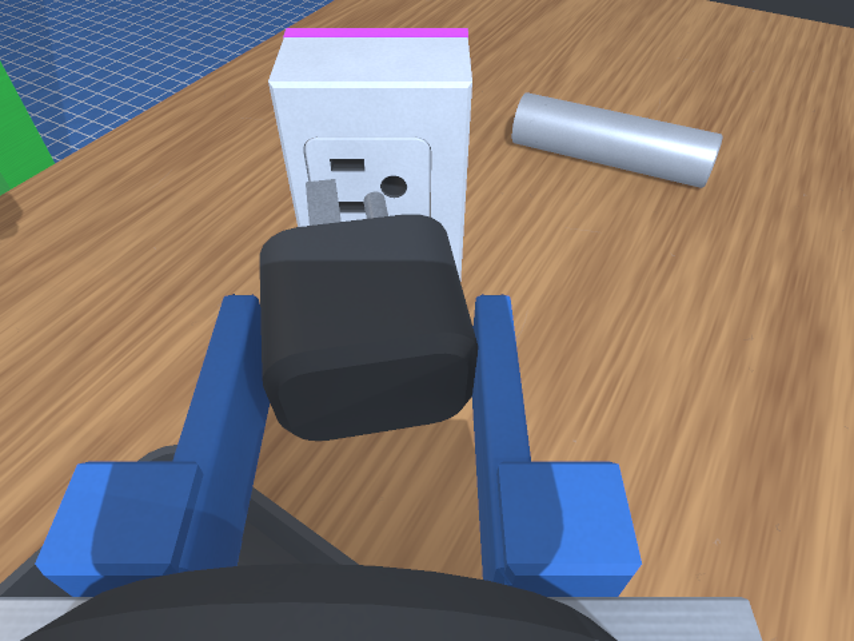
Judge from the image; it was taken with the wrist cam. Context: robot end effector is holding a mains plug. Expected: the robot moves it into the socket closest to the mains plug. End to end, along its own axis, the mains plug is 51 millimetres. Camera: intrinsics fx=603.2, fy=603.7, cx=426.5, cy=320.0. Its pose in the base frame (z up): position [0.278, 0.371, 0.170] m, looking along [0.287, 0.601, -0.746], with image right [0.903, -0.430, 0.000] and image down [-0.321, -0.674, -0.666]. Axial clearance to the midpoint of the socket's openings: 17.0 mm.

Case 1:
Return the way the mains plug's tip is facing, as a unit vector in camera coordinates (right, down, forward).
[-0.18, -0.80, 0.58]
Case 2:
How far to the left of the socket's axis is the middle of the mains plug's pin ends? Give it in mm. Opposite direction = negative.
4.8
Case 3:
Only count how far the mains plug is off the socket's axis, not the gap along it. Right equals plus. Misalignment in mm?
-4.8 mm
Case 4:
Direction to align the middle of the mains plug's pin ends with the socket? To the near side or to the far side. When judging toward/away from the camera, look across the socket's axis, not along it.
Far side
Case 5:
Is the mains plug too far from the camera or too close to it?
Too close to the camera, by 7.6 mm.
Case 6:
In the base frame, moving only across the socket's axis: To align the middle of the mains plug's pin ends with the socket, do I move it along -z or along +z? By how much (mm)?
8.3 mm -z
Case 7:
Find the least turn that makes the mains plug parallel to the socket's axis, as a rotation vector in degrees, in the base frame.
[-5, 3, -10]
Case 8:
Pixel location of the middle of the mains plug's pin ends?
(347, 201)
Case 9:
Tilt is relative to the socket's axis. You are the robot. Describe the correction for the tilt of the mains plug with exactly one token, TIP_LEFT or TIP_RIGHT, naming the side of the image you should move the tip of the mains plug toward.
TIP_RIGHT
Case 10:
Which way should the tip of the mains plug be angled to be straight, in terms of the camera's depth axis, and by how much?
Away from the camera, 4.0°
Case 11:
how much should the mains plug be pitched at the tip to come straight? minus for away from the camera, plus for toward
-4.0°
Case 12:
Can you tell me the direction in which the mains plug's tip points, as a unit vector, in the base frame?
[0.26, 0.96, 0.10]
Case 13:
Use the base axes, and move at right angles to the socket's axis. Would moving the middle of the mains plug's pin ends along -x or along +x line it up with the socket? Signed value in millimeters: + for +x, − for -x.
3.1
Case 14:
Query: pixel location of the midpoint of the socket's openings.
(370, 186)
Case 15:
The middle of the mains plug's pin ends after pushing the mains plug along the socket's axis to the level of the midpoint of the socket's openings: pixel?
(353, 158)
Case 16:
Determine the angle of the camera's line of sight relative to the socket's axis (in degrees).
36.1
